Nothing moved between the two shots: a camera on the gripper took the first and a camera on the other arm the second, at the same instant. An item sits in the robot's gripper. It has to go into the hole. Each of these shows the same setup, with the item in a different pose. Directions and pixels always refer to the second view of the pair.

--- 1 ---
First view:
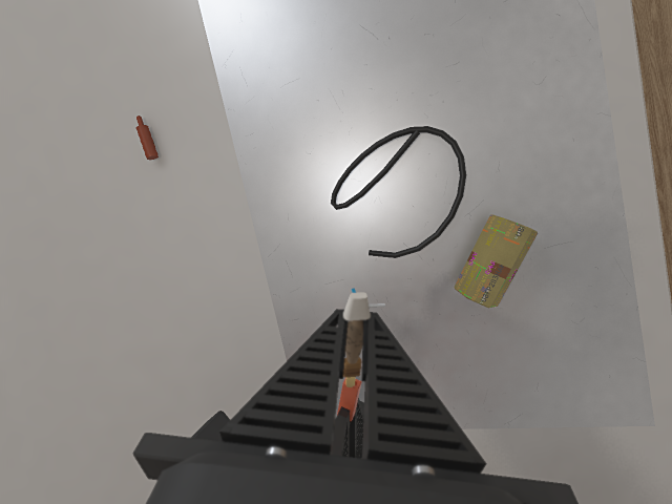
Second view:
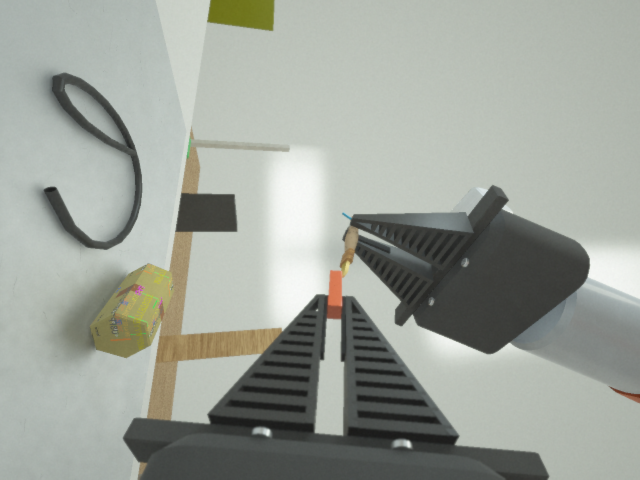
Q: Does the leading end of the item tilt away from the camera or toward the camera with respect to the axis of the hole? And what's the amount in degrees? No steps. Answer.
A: Away, 2°
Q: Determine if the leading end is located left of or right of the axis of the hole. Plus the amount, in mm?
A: Right, 3.7 mm
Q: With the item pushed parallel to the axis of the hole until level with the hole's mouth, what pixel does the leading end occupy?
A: (343, 276)

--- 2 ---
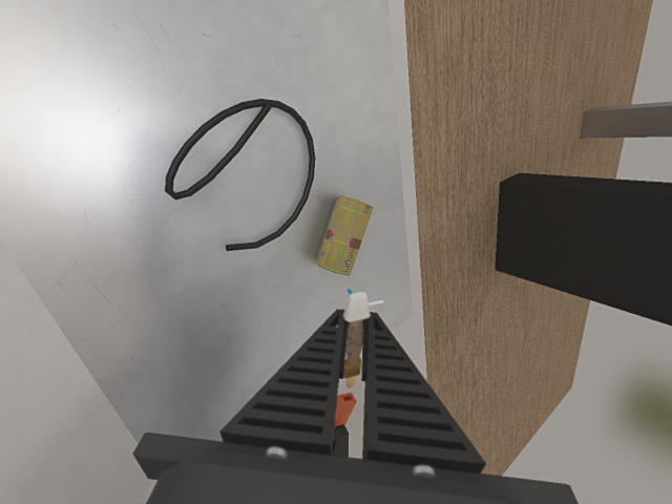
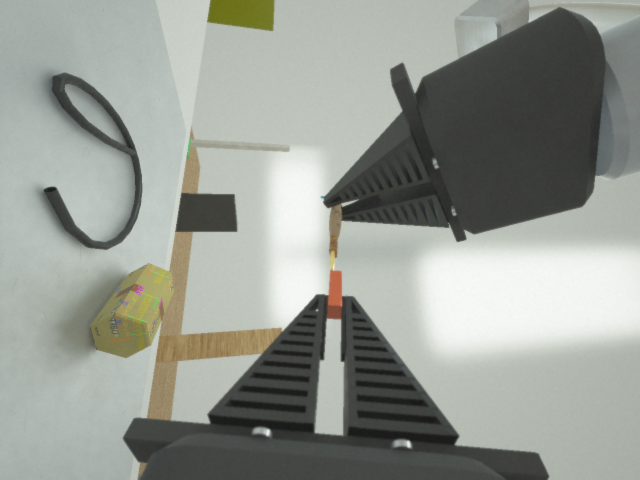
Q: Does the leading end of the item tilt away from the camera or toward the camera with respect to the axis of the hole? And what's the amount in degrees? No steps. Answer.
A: Away, 19°
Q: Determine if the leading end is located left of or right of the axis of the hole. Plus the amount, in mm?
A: Left, 2.0 mm
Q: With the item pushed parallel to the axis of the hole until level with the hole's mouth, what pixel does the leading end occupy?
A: (331, 276)
